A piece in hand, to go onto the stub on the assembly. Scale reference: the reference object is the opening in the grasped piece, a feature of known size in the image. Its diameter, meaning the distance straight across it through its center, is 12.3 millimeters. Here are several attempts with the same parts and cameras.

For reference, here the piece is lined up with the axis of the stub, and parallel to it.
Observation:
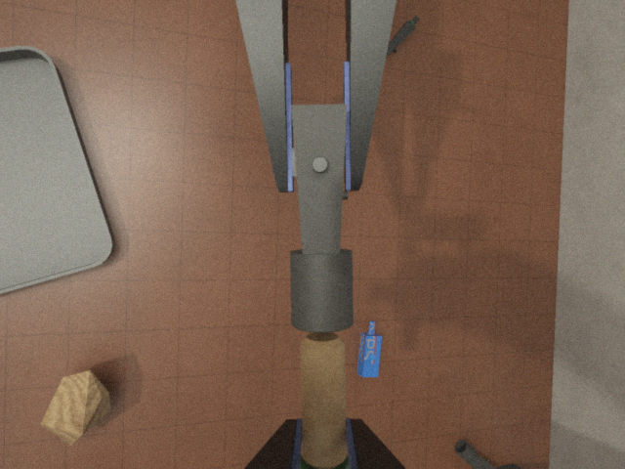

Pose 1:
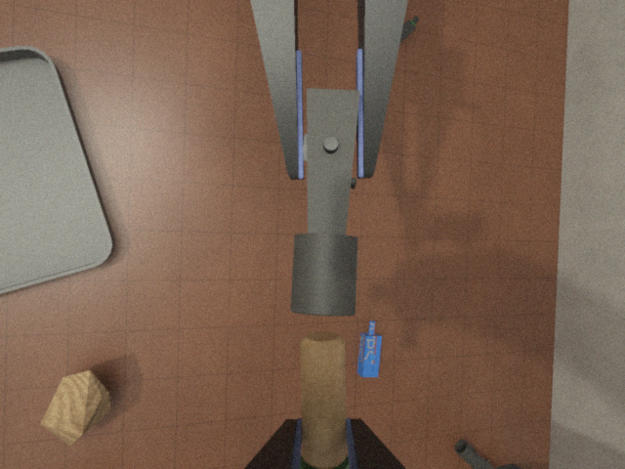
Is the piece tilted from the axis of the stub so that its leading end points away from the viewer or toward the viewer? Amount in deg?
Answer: Toward, 10°
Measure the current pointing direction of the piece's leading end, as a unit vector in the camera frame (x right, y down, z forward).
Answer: [-0.05, 0.99, -0.11]

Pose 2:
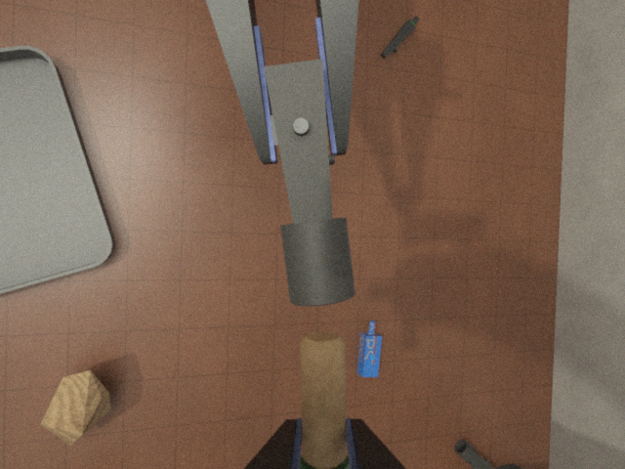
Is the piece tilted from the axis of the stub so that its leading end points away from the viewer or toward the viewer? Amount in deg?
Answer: 0°
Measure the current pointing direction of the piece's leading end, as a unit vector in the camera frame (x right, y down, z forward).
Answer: [0.12, 0.99, 0.05]

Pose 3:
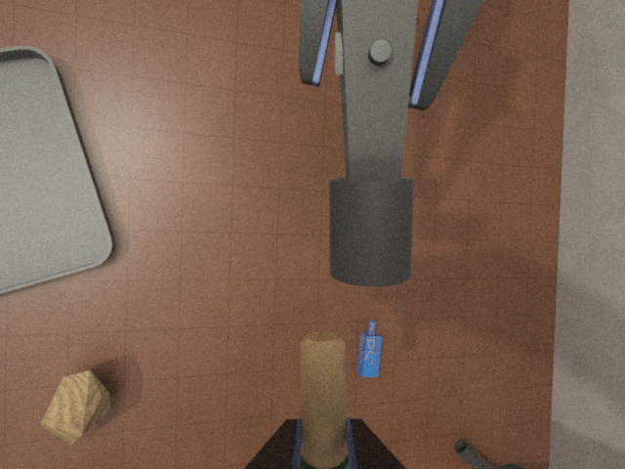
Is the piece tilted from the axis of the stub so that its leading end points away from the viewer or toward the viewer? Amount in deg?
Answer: Away, 7°
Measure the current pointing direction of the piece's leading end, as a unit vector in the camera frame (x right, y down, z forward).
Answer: [0.01, 0.98, 0.19]

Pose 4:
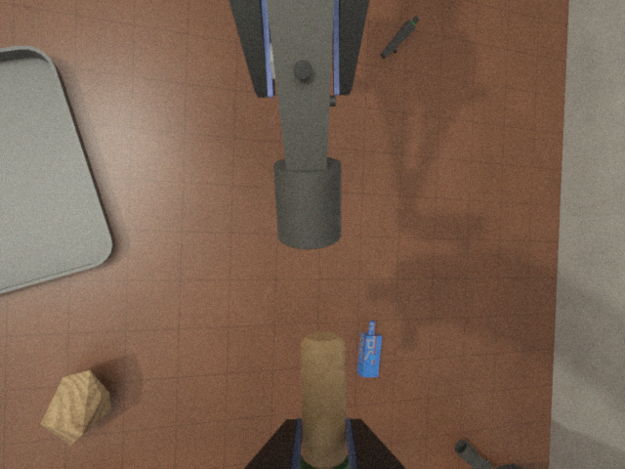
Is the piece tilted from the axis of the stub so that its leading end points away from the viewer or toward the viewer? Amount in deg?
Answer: Away, 20°
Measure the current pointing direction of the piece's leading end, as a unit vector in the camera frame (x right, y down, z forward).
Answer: [0.03, 0.92, 0.40]

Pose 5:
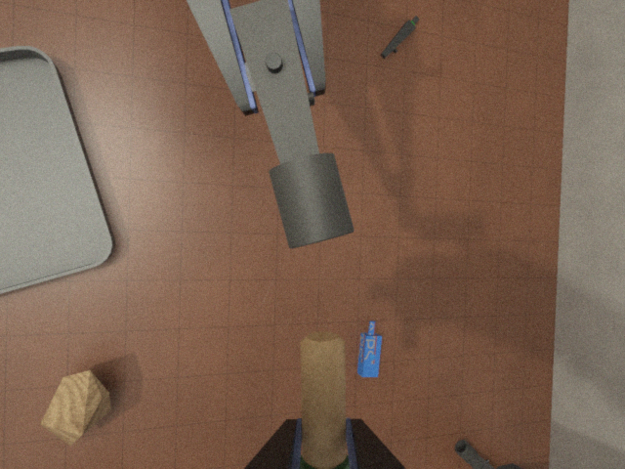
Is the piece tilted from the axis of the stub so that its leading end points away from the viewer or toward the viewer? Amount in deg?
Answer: Toward, 2°
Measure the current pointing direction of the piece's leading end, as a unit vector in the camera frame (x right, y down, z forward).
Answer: [0.26, 0.97, 0.01]

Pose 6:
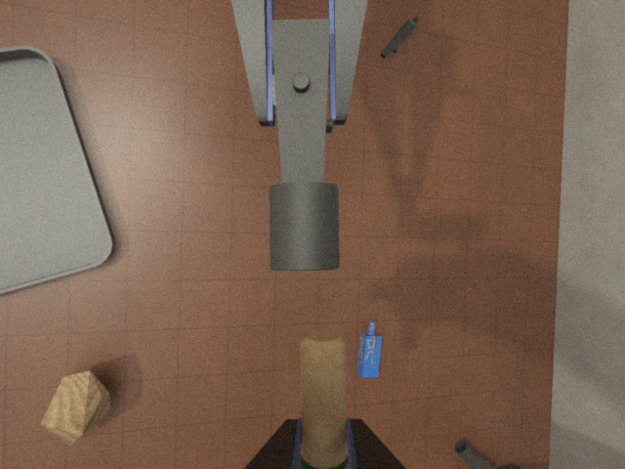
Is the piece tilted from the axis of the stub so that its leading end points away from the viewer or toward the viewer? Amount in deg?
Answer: Toward, 5°
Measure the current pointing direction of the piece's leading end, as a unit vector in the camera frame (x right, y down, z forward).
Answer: [0.01, 1.00, -0.03]

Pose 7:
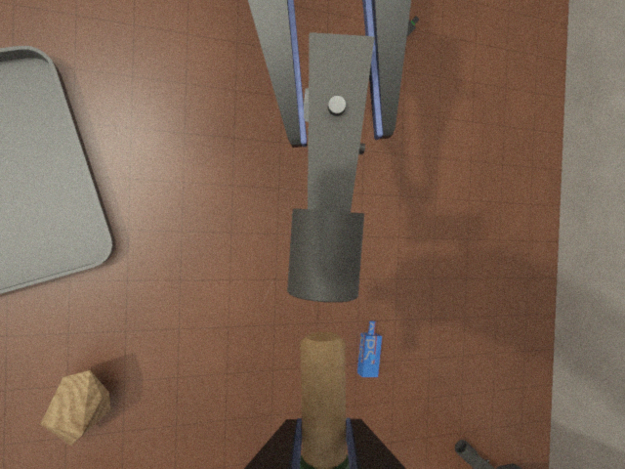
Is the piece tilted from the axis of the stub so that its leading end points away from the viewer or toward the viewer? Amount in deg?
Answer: 0°
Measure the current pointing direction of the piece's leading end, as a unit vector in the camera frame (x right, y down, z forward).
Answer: [-0.07, 1.00, 0.07]
